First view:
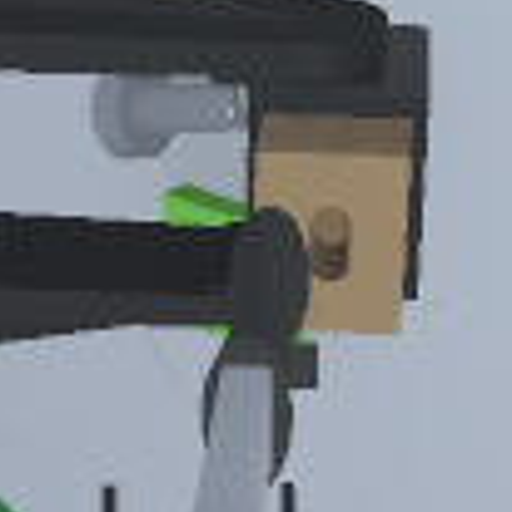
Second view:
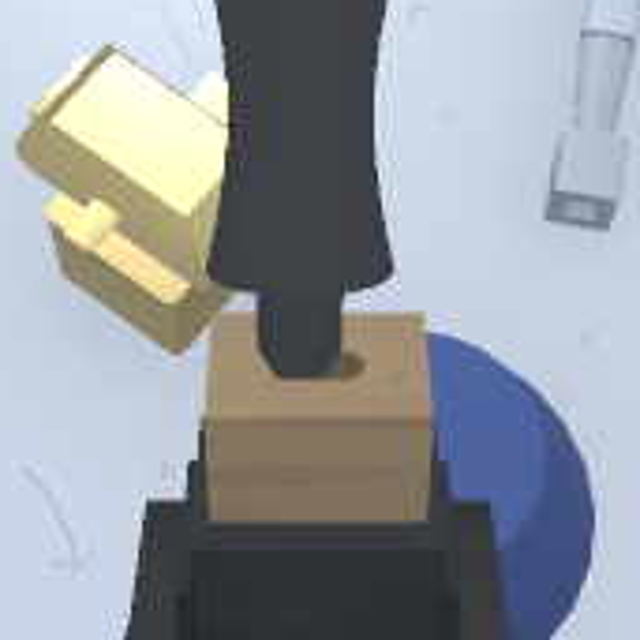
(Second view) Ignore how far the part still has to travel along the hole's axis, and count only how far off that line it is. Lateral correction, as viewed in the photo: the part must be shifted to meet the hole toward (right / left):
Right

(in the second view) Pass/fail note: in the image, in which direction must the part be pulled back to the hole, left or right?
Right

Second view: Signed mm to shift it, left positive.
-1 mm

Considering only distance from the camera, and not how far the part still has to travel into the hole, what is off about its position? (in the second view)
It is too close to the camera
